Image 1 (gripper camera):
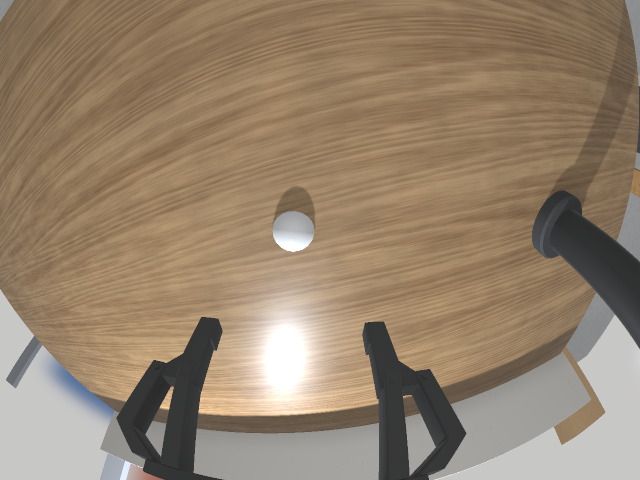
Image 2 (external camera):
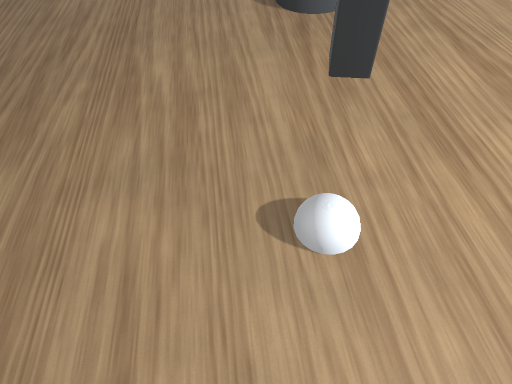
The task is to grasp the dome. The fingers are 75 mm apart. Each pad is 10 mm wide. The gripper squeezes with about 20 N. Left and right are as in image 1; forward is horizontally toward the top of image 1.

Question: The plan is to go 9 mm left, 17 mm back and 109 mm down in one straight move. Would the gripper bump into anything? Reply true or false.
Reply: false
